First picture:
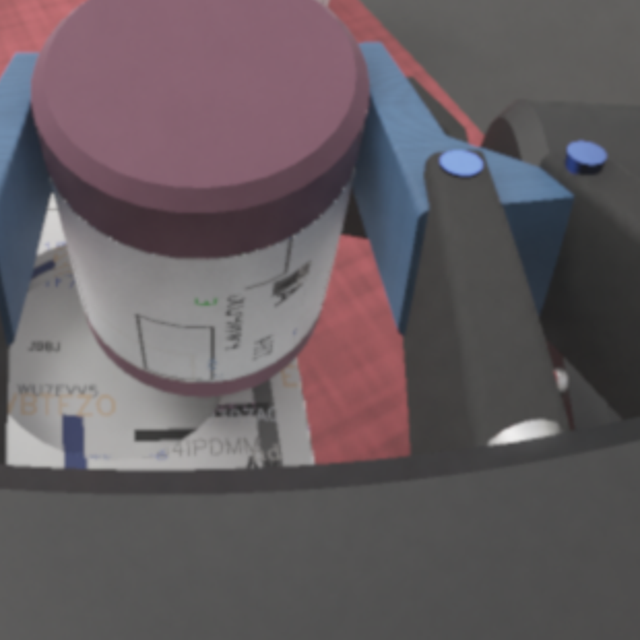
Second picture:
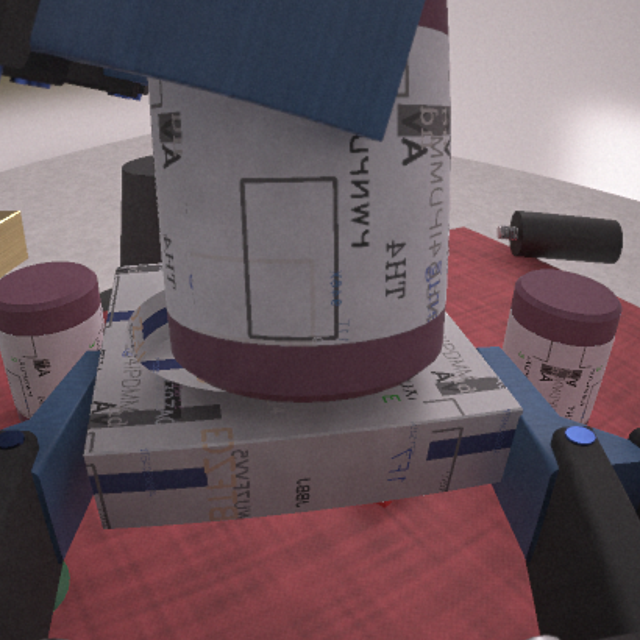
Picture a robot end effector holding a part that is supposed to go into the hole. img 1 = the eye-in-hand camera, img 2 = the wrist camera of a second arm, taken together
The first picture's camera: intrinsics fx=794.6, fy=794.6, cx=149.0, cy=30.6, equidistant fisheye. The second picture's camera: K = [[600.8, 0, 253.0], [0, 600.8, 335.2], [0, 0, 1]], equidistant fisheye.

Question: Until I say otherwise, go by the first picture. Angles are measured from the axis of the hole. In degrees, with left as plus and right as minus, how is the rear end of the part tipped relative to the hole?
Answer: +9°

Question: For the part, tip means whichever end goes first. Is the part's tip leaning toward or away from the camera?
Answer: It's leaning away from the camera.

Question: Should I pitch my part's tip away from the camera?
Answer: No.

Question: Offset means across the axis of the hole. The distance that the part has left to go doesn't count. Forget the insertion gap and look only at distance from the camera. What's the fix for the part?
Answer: Move it toward the camera.

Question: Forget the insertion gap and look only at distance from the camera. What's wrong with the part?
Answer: Too far from the camera.

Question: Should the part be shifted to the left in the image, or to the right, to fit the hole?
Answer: It should be shifted to the left.
